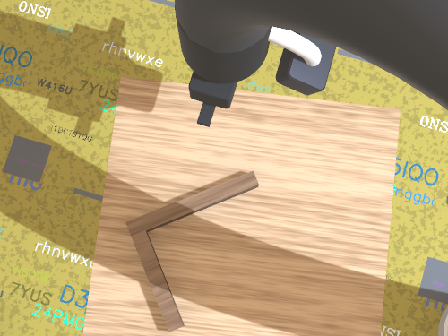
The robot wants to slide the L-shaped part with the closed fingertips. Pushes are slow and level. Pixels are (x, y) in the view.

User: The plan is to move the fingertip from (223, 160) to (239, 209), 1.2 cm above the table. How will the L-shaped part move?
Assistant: It slides, and turns clockwise by about 20° (seen from above).
